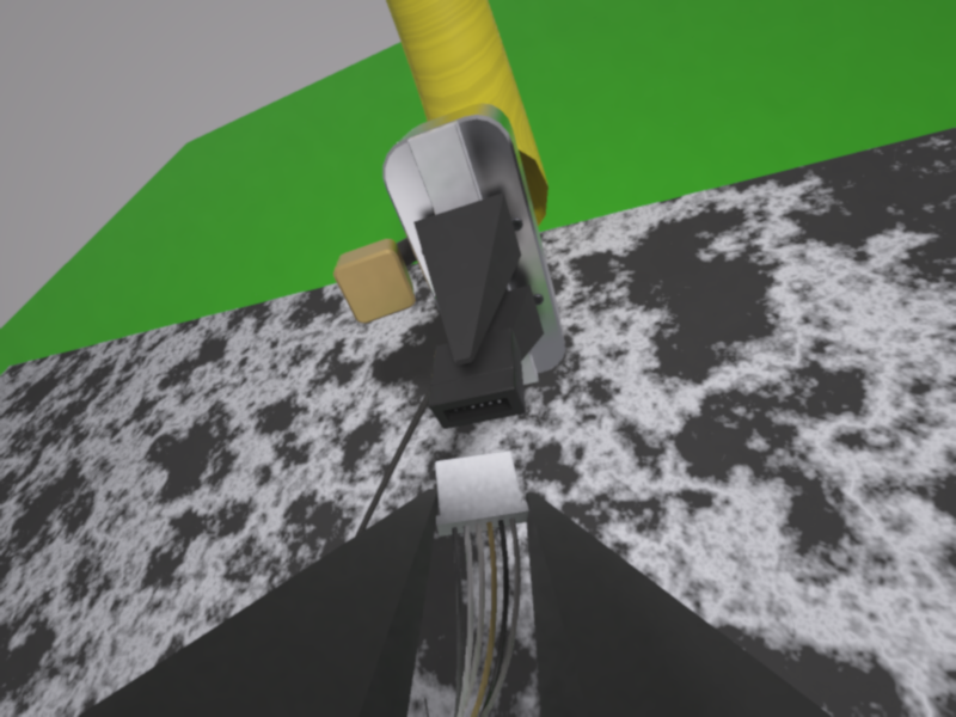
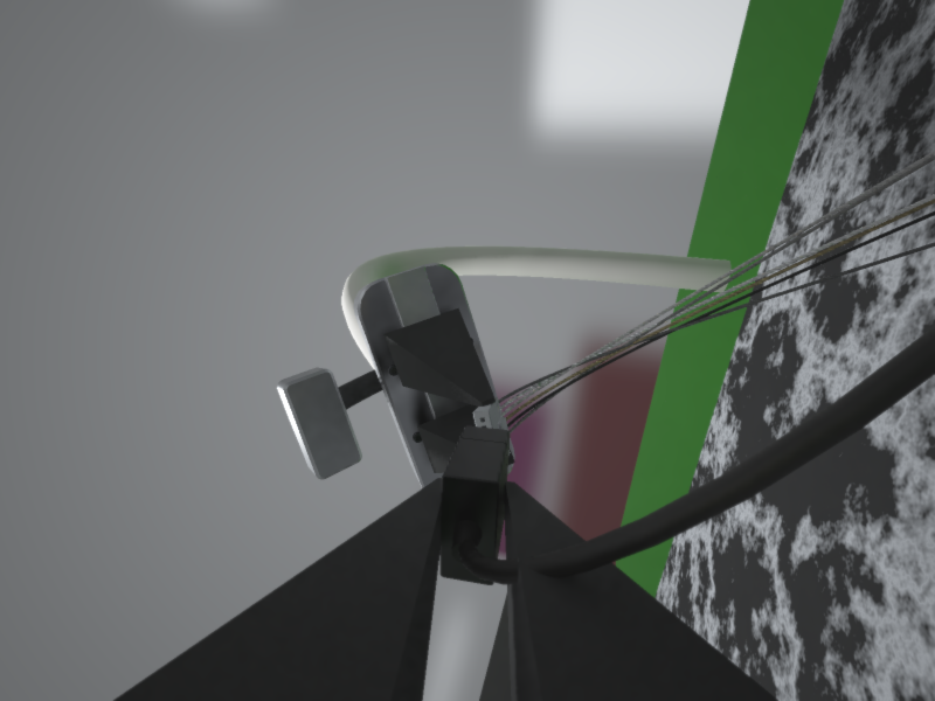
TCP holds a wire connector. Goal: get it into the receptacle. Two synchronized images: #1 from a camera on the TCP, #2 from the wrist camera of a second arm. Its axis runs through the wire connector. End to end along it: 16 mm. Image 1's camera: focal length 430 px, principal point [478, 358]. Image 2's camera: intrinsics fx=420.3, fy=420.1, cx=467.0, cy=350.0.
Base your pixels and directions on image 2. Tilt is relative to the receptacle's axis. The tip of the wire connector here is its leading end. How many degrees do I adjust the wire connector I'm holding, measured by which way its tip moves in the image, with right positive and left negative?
5°
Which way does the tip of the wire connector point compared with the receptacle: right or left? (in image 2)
Left
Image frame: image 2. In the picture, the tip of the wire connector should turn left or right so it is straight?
right
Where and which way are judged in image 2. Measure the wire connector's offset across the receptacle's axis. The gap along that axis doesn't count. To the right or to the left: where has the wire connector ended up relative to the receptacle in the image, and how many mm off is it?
To the left, 1.9 mm
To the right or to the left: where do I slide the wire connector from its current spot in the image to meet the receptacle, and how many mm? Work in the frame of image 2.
To the right, 1.9 mm
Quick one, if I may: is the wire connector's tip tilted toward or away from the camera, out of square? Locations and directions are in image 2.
Toward
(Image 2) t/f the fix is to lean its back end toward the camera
true
